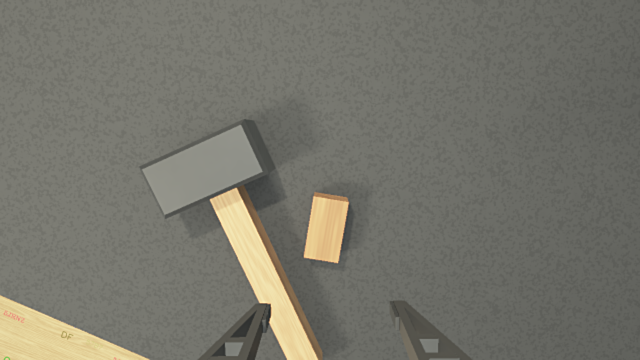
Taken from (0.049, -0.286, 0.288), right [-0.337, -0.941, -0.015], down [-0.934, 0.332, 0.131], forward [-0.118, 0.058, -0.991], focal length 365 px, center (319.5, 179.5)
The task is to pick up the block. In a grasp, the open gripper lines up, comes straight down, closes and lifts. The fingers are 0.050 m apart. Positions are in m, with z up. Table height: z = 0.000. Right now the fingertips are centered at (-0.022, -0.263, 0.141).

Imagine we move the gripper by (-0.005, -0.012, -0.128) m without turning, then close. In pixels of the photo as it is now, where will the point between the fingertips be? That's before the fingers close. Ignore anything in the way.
(345, 229)

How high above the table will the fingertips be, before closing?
0.013 m

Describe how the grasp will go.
A finger hits the block on the way in.
